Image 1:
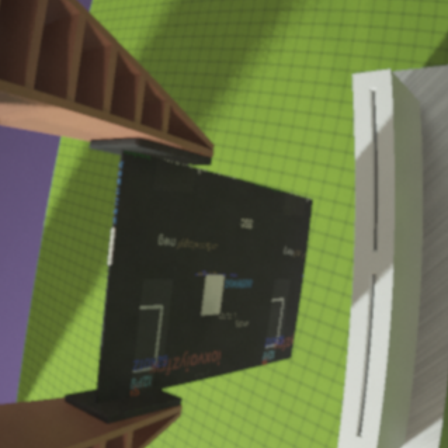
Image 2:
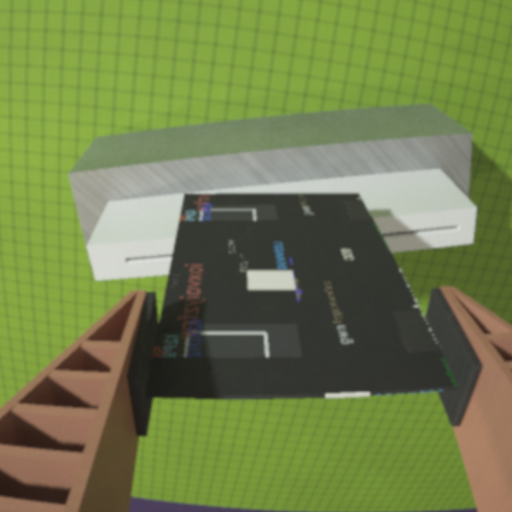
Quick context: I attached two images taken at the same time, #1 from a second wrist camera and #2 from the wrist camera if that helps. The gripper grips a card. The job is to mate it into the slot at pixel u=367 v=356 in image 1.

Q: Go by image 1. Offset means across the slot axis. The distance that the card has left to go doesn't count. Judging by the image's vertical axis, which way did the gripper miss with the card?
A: Up
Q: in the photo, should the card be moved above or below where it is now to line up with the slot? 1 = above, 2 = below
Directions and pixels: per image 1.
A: 2
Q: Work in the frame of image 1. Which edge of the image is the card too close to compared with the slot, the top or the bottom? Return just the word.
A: top
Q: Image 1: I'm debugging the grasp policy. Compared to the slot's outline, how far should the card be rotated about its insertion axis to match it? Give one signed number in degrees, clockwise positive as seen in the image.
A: -6°
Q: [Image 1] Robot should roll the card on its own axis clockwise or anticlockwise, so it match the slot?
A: anticlockwise
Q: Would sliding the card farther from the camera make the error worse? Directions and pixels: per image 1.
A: Yes
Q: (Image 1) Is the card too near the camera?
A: No
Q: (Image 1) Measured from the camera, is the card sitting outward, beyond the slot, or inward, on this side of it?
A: Outward
